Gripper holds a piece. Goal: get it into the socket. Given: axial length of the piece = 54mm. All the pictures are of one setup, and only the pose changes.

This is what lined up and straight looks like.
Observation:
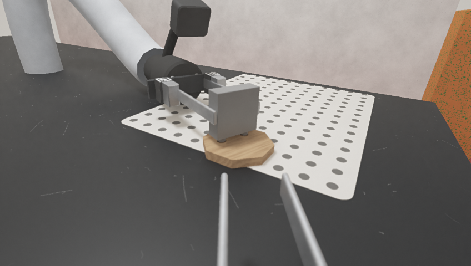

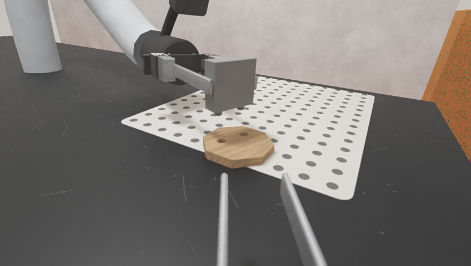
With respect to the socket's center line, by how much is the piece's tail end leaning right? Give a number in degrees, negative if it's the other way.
0
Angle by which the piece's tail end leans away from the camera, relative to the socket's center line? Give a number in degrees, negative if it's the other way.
0

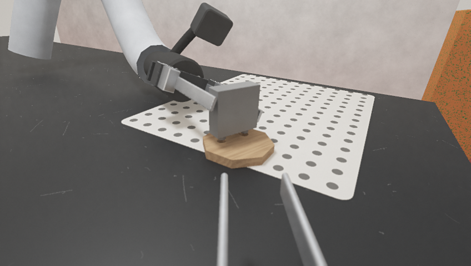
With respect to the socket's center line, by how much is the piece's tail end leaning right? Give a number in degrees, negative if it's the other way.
0
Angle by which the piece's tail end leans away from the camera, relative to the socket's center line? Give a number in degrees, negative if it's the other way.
0

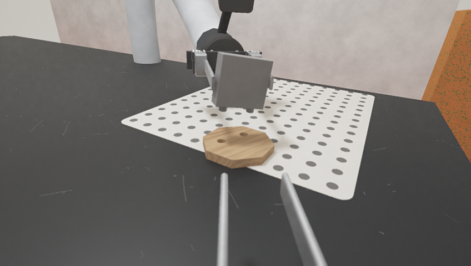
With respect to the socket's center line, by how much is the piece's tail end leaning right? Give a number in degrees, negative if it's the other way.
7
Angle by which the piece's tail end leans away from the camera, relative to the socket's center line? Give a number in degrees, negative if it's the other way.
4

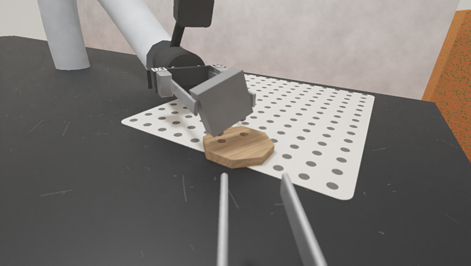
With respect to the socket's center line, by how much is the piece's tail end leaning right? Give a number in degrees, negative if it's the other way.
-16
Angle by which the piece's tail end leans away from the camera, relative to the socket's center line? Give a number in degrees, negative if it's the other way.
-11
